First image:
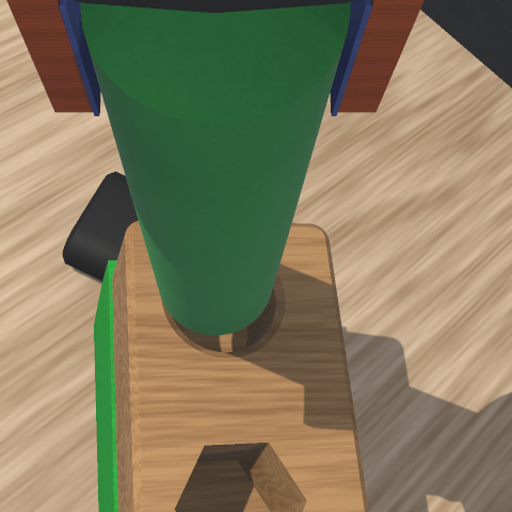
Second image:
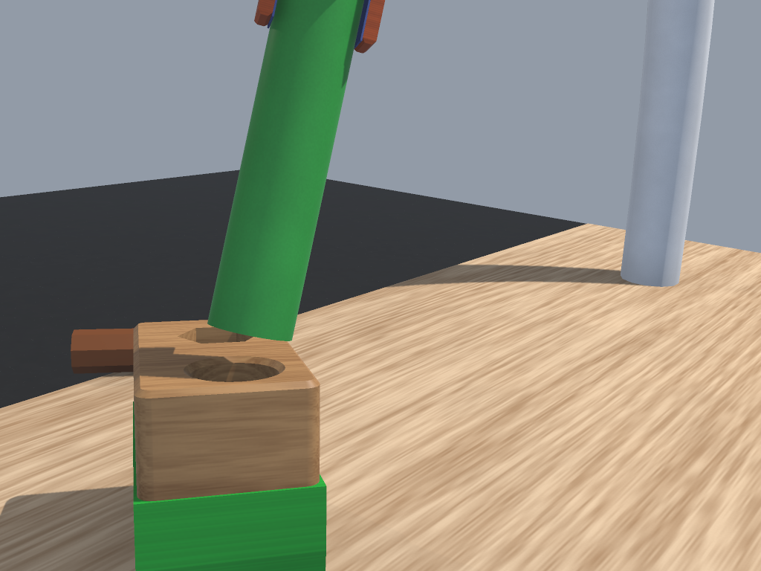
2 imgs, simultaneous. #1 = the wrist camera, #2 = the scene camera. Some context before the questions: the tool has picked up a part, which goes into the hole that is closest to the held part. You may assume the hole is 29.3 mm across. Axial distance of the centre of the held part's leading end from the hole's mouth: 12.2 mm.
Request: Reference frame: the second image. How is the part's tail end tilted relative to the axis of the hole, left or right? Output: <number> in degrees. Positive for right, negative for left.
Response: 12
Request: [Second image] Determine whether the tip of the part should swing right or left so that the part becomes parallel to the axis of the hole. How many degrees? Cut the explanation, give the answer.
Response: 12° right
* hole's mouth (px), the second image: [234, 368]
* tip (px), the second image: [249, 331]
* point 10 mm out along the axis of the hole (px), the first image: [233, 282]
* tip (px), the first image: [215, 278]
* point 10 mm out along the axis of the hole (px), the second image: [234, 338]
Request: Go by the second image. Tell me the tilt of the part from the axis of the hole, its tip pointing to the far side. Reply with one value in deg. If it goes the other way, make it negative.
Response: -7
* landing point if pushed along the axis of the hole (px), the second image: [250, 367]
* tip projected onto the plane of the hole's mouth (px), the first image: [205, 294]
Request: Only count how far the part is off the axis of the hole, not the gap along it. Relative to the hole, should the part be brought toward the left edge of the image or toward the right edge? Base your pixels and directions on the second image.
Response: It should be brought toward the left edge.
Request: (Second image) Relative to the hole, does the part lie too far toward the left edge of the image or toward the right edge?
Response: It lies too far toward the right edge.
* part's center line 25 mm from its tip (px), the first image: [215, 249]
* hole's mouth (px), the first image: [224, 295]
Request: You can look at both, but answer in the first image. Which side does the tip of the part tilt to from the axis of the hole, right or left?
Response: right
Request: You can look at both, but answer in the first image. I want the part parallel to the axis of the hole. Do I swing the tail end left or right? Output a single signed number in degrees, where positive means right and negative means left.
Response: 13
